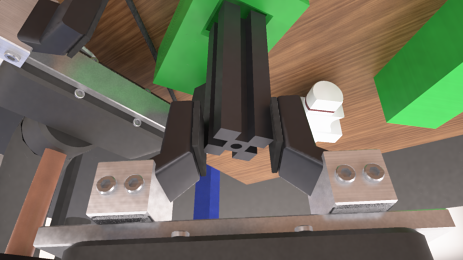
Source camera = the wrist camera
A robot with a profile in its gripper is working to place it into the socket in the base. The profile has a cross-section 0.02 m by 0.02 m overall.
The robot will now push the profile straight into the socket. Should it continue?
Not yet. Twist the profile 4.5° clockwise, as seen from its rear end. Shift the profile 1 mm to the far side. Then guide it straight in.

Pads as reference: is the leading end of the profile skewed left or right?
right

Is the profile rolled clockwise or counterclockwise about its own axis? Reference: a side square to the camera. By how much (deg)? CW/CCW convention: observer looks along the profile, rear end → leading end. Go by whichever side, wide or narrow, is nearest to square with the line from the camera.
24.2° clockwise

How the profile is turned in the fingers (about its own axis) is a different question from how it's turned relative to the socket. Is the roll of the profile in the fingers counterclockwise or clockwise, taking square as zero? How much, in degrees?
25.7° clockwise
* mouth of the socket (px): (235, 25)
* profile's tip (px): (236, 24)
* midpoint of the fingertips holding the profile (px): (236, 117)
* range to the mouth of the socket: 15.3 cm
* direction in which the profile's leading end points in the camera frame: [0.01, -0.87, 0.50]

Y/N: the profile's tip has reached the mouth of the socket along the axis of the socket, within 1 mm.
yes
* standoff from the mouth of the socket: 0 mm
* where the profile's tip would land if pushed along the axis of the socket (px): (236, 24)
